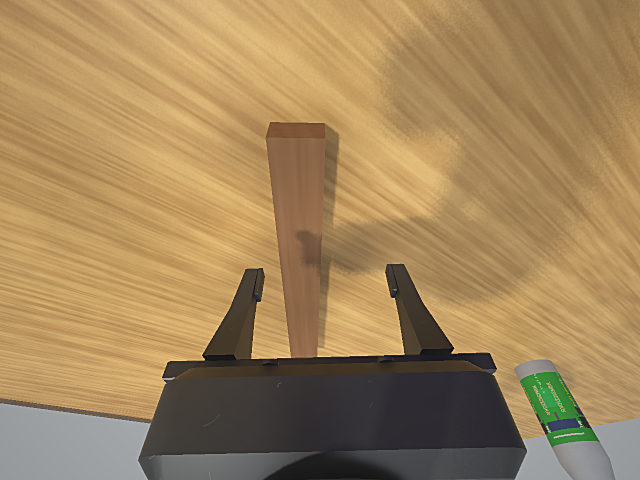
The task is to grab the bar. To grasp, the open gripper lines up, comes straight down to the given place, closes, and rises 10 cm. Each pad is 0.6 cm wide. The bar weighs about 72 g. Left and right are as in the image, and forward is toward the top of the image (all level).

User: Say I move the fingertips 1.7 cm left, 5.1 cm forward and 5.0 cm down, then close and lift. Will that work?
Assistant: No.

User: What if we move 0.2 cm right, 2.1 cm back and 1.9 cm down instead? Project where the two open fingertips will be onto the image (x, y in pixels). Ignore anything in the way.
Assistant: (277, 269) and (376, 266)

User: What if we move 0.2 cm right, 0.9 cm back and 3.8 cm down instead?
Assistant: (278, 229) and (374, 226)

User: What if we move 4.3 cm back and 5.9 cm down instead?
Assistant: (282, 245) and (361, 243)

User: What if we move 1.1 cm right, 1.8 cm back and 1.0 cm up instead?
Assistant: (290, 311) and (407, 308)
